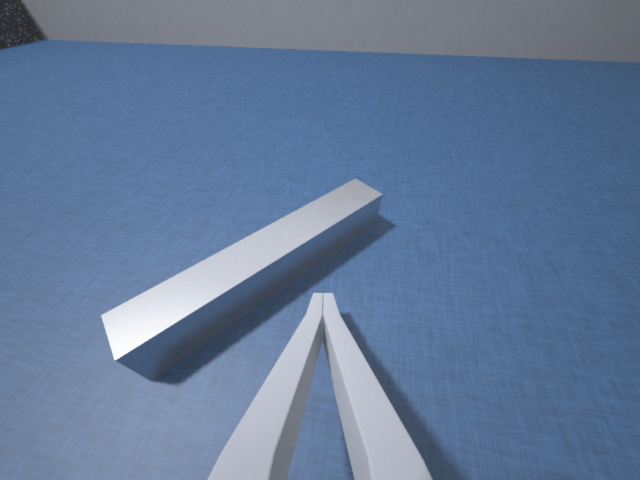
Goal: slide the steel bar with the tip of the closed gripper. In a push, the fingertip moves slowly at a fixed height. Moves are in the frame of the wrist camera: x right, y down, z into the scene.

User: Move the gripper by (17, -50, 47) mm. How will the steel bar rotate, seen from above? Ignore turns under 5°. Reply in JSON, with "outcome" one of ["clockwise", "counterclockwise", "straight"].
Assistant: {"outcome": "counterclockwise"}

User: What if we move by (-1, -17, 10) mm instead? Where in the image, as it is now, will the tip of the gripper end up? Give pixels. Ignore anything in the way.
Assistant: (321, 269)

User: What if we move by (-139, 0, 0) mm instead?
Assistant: (42, 304)
